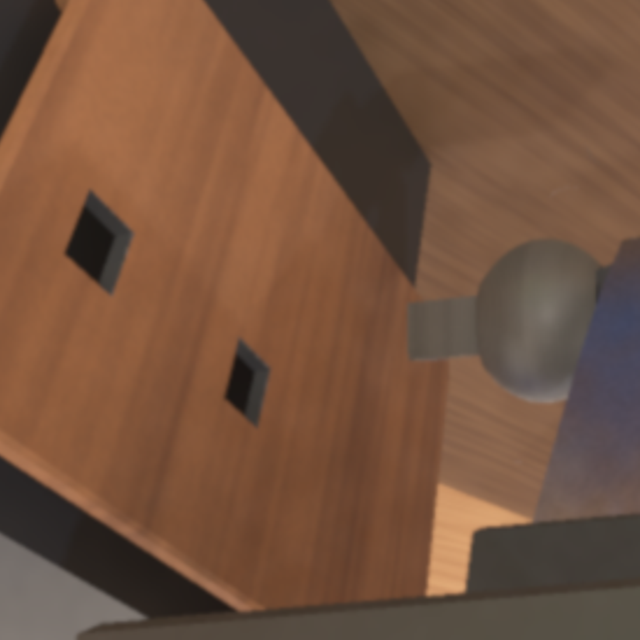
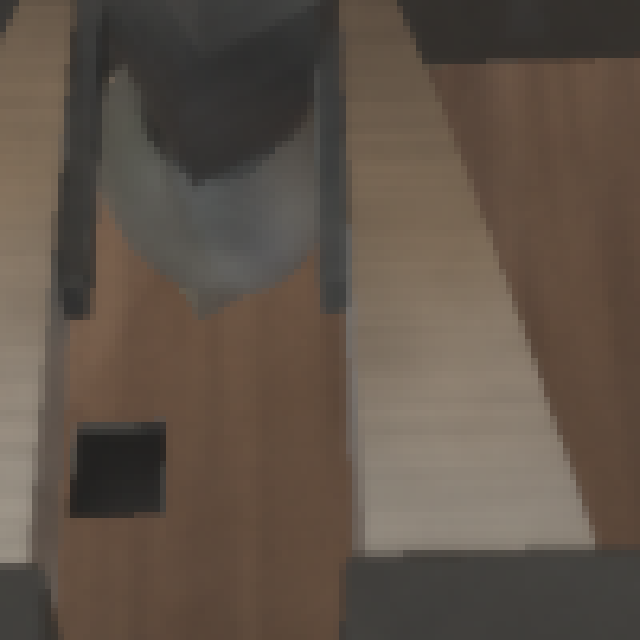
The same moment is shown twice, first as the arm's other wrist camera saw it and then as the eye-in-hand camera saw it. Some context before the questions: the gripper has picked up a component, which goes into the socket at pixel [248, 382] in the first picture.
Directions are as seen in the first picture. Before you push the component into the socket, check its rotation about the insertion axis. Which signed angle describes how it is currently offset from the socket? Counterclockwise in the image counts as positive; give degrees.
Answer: +28.3°
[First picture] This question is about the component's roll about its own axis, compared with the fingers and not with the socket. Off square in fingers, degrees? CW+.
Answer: -28.3°
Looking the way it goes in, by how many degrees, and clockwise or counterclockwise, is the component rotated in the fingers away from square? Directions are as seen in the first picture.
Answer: It's rotated 28.3° counterclockwise away from square.
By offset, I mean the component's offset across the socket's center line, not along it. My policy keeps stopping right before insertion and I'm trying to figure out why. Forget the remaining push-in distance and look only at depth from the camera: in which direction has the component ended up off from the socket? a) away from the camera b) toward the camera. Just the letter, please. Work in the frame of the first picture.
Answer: a
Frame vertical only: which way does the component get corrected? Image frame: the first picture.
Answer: Toward the bottom
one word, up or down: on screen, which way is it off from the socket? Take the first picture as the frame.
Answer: up
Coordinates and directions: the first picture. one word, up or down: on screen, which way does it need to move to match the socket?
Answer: down
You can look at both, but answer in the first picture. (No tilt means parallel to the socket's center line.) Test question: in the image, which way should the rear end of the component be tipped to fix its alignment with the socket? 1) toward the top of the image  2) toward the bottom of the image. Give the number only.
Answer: 1
